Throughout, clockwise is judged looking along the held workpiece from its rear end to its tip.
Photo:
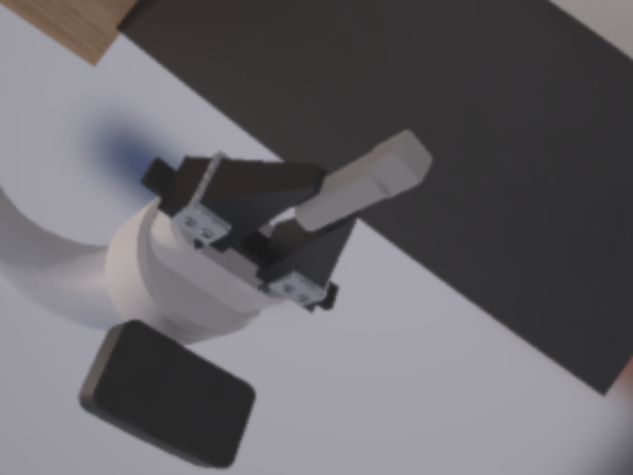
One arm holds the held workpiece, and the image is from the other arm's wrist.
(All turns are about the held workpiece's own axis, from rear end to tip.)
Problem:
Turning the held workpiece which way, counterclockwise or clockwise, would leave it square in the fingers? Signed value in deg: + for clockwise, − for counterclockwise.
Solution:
13.1
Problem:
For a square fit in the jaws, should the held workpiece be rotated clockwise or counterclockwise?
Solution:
Clockwise
